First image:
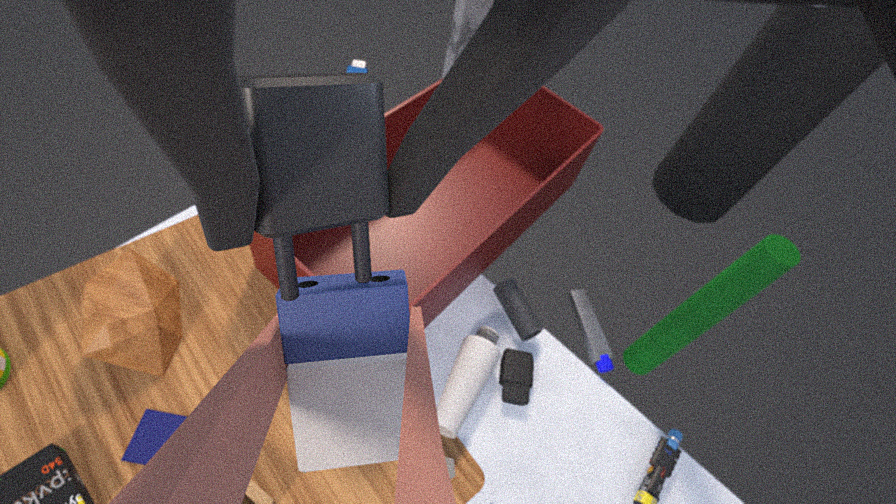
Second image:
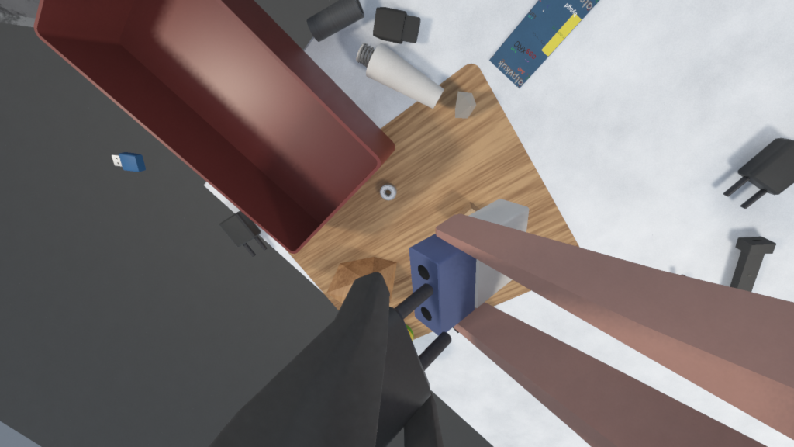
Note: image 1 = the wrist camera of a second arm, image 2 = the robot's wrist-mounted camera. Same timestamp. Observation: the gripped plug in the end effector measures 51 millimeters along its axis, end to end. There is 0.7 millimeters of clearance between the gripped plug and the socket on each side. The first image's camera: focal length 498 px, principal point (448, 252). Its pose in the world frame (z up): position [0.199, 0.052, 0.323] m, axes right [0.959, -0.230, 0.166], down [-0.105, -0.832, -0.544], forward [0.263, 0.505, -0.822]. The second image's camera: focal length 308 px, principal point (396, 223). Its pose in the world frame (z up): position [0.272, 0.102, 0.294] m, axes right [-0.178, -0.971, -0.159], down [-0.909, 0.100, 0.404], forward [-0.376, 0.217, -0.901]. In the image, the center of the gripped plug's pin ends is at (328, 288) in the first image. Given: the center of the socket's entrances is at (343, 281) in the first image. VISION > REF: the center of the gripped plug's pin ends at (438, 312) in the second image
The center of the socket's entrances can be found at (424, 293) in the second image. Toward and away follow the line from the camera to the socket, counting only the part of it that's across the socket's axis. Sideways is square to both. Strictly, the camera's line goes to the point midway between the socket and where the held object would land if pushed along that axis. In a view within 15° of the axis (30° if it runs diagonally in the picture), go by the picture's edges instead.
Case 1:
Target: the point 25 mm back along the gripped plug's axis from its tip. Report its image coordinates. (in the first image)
(318, 193)

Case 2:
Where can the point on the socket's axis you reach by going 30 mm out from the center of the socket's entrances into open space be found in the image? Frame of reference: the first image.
(333, 168)

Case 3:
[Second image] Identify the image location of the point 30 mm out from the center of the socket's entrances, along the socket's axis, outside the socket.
(353, 342)

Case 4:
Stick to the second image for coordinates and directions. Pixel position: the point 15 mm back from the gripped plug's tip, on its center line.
(409, 340)

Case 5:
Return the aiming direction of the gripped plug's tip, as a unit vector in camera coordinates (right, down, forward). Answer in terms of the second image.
[0.69, -0.39, 0.61]

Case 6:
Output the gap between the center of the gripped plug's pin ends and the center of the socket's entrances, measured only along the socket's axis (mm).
0.7

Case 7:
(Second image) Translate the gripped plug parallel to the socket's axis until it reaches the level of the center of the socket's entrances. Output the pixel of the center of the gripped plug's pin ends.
(439, 311)

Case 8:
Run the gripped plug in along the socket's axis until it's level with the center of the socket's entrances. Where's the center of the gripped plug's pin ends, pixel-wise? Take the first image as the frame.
(328, 291)

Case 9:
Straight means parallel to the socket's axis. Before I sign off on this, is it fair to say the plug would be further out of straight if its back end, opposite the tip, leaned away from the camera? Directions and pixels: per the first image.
No

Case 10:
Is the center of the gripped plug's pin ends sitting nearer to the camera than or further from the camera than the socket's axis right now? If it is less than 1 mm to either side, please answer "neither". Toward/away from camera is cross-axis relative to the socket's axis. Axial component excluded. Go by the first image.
nearer

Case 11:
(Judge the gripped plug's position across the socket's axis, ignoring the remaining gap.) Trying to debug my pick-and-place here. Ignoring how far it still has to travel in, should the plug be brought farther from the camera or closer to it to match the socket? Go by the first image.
Farther

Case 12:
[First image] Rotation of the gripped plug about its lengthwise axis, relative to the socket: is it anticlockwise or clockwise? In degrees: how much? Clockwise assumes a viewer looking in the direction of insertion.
22° anticlockwise

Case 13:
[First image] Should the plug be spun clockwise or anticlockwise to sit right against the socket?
clockwise

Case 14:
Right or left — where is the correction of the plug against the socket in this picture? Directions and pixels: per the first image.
Right

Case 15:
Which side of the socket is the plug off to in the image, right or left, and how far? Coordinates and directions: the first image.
Left, 4.1 mm

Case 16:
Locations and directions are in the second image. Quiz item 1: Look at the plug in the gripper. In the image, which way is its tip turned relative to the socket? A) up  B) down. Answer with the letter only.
A

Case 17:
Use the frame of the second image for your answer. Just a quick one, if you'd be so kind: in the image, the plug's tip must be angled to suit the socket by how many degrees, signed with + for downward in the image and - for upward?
+5°
